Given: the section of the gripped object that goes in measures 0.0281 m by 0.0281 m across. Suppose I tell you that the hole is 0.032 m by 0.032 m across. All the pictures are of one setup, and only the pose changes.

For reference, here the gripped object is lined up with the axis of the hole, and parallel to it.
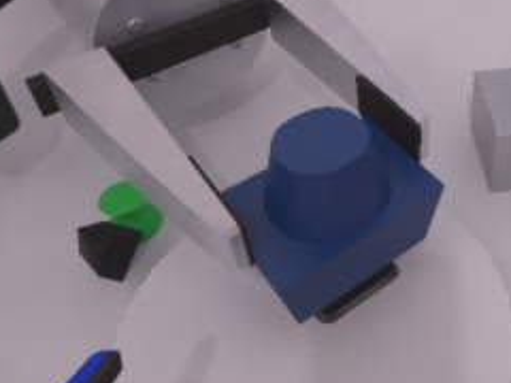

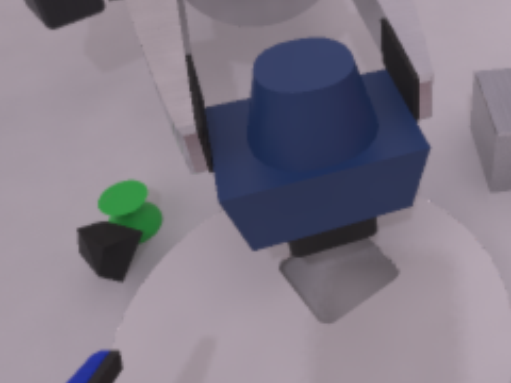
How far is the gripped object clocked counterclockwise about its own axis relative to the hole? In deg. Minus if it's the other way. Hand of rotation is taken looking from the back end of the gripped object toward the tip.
-20
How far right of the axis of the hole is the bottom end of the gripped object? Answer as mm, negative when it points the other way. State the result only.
-2
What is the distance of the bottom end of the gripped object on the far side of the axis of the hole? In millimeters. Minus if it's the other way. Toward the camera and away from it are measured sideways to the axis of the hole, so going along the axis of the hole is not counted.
7
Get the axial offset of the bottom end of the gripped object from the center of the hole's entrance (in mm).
20 mm
